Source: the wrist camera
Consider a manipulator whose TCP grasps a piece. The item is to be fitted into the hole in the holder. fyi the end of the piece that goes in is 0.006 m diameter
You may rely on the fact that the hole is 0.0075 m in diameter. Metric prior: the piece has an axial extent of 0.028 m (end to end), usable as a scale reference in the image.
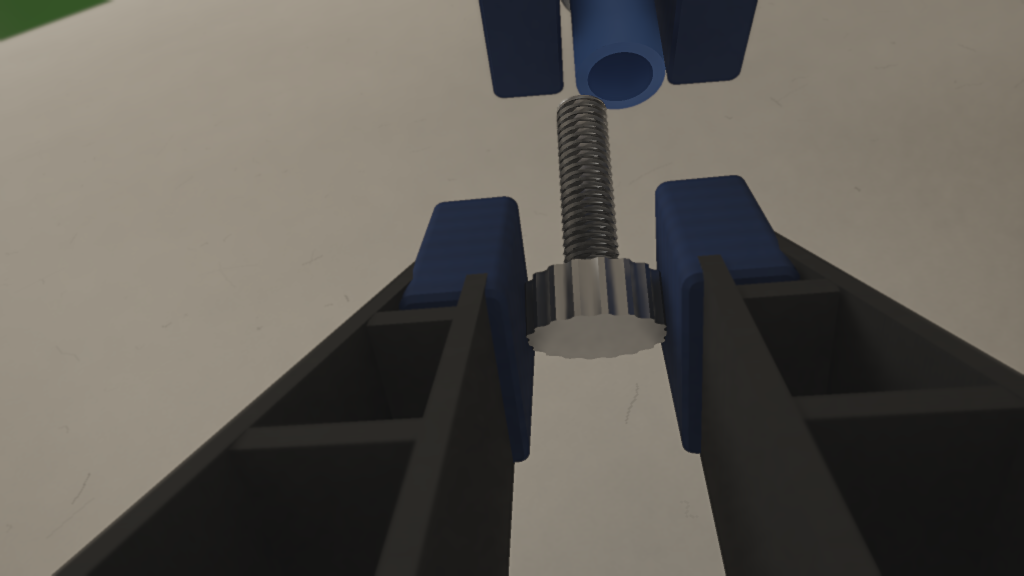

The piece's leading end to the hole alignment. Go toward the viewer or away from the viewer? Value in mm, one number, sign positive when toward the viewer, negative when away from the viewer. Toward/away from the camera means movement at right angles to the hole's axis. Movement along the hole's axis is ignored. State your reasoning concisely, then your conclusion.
Tip at (581, 109), hole at (620, 77)
Gap along the axis ≈ 2.6 mm
Pushed straight in, it lands at (579, 93)
Its miss has a component of 10.0 px away from the viewer
Scale that way ≈ 6.33 px/mm
Offset = 10.0 / 6.33 = 1.6 mm
So: +1.6
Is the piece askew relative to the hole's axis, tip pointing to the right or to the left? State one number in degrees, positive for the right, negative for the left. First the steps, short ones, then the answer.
Tip at (581, 109)
20 mm back along its center line: (591, 266)
If it were straight, that would be at (592, 255)
The difference has a component of 2.3 px to the left
At about 9.72 px/mm, that's 2.3 / 9.72 = 0.2 mm
Its tail end leans asin(0.2 / 20) = 1° that way, so its tip points to the right
So: +1
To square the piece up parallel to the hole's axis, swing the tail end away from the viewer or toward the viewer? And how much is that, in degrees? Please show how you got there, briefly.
If it were straight, the piece would be seen about 46° from end-on
It's seen about 54° from end-on
Its tail end leans 54 - 46 = 8° away from the viewer, so its tip points toward the viewer
So: Toward, 8°
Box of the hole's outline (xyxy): [587, 52, 653, 101]
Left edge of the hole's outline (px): (587, 82)
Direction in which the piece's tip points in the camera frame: [-0.02, -0.92, 0.38]
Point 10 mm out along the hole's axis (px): (628, 144)
